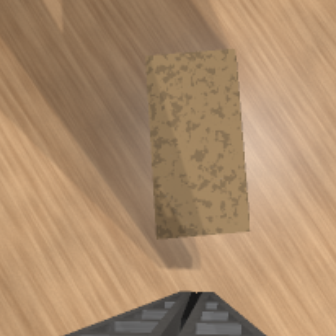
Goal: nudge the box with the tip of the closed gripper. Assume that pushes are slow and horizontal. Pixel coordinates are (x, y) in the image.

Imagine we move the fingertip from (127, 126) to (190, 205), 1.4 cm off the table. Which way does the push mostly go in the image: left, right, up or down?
down

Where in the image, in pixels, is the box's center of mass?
(200, 142)

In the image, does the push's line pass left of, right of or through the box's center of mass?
Left of it

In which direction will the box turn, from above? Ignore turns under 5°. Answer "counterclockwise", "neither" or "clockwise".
counterclockwise
